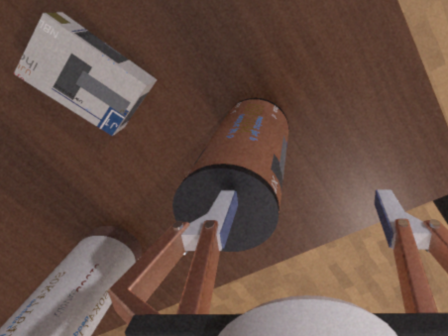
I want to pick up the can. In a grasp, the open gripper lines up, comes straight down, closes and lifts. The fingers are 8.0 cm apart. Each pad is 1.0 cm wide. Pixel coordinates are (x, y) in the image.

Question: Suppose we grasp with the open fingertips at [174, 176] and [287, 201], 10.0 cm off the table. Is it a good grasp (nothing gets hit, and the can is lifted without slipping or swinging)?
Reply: Yes
